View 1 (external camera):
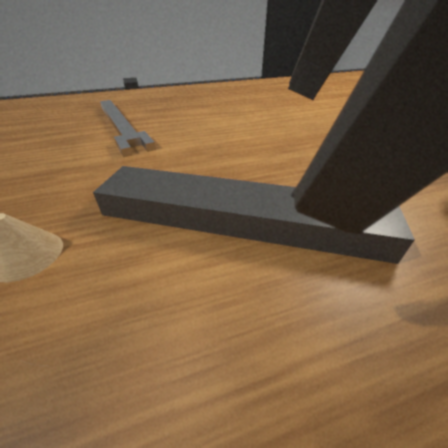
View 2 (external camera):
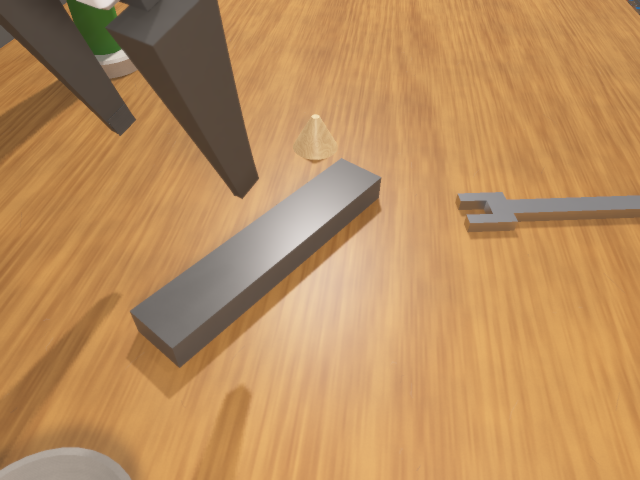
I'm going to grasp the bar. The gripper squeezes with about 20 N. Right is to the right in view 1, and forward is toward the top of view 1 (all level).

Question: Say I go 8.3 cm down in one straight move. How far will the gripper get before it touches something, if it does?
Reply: About 6.5 cm
